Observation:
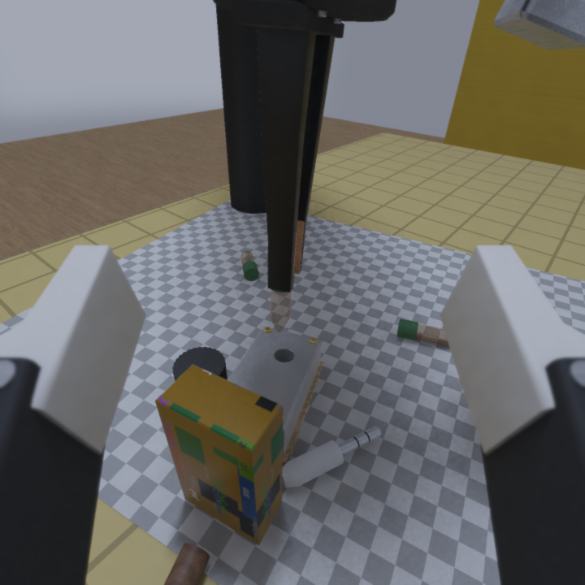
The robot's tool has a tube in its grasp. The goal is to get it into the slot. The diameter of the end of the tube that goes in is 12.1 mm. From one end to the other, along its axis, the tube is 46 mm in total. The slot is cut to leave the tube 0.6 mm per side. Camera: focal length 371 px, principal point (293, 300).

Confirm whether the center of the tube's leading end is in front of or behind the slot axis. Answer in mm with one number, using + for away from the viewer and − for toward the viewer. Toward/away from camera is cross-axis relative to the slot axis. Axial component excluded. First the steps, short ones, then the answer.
Leading end at (279, 330), slot at (284, 355)
Gap along the axis ≈ 18.9 mm
Pushed straight in, it lands at (278, 354)
Its miss has a component of 0.8 px away from the viewer
Scale that way ≈ 0.99 px/mm
Offset = 0.8 / 0.99 = 0.8 mm
Answer: 0.8

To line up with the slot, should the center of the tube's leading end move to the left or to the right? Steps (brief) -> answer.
Leading end at (279, 330), slot at (284, 355)
Gap along the axis ≈ 18.9 mm
Pushed straight in, it lands at (278, 354)
Its miss has a component of 6.2 px to the left
Scale that way ≈ 1.52 px/mm
Offset = 6.2 / 1.52 = 4.1 mm
Answer: Right

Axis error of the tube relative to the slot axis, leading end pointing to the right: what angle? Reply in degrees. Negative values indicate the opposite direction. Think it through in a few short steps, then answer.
Leading end at (279, 330)
20 mm back along its center line: (280, 304)
If it were straight, that would be at (280, 304)
The difference has a component of 0.3 px to the right
At about 1.66 px/mm, that's 0.3 / 1.66 = 0.2 mm
Its back end leans asin(0.2 / 20) = 1° that way, so its leading end points to the left
Answer: -1

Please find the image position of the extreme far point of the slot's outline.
(284, 348)

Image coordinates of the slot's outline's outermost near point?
(284, 361)

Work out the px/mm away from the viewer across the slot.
1.0

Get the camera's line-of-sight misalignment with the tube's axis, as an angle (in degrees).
53°

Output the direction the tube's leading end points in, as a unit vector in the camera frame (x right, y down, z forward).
[-0.06, 0.85, 0.53]
